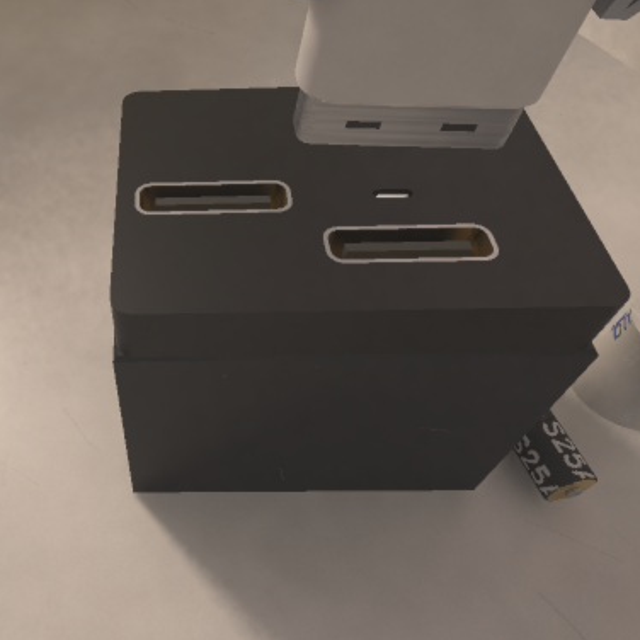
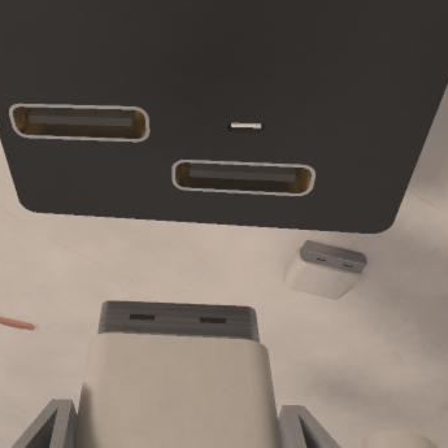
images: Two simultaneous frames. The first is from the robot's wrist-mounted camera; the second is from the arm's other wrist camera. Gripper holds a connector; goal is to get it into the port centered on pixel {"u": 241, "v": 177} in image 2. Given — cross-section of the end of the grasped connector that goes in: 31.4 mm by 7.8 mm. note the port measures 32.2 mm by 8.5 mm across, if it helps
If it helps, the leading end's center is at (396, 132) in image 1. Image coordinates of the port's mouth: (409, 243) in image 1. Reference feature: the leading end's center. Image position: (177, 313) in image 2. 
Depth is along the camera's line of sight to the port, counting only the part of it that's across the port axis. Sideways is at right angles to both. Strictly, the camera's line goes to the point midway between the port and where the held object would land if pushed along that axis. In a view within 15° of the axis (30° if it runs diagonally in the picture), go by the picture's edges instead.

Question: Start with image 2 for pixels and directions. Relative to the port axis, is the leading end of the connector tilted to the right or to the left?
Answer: left
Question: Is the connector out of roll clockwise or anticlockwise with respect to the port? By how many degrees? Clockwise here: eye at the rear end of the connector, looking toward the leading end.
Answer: 0°
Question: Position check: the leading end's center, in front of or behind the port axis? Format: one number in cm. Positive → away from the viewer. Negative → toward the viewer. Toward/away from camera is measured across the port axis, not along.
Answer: 0.85
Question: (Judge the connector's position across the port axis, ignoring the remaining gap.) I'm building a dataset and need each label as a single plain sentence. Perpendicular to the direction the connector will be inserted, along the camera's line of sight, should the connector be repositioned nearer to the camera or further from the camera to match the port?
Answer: It should be repositioned nearer to the camera.
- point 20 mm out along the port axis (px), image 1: (442, 161)
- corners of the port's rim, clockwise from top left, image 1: (325, 230), (484, 226), (497, 256), (332, 260)
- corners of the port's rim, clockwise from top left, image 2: (175, 161), (313, 167), (307, 194), (175, 187)
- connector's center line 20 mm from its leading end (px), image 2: (176, 416)
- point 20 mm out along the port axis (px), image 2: (244, 242)
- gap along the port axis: 3.25 cm
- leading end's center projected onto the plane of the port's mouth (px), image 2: (186, 200)
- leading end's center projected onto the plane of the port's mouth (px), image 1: (350, 276)
